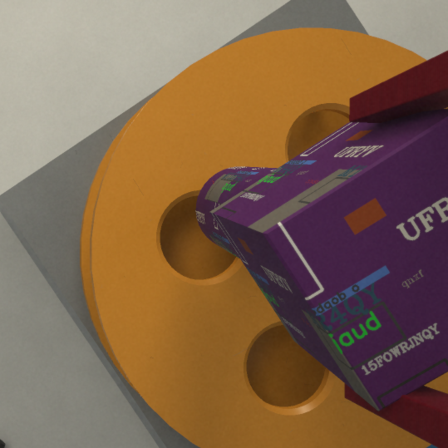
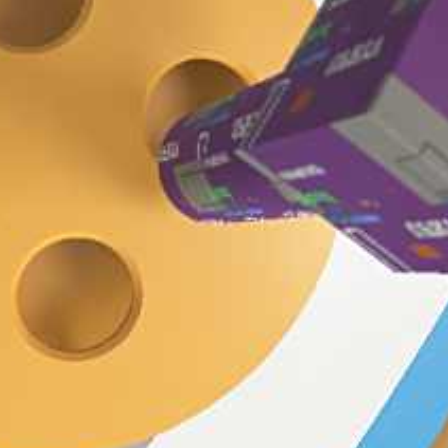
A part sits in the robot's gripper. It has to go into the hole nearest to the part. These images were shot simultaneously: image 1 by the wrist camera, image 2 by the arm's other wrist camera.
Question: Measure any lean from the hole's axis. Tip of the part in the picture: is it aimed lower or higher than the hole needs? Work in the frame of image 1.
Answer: higher
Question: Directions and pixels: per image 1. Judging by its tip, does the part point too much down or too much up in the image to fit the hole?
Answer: up
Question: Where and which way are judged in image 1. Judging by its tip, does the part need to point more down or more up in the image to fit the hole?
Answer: down
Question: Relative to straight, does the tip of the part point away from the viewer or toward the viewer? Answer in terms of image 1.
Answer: away
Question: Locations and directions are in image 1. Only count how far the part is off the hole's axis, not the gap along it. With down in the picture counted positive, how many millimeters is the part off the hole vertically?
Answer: -10.2 mm
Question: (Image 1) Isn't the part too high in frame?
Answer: Yes
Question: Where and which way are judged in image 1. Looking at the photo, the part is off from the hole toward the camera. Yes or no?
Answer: No
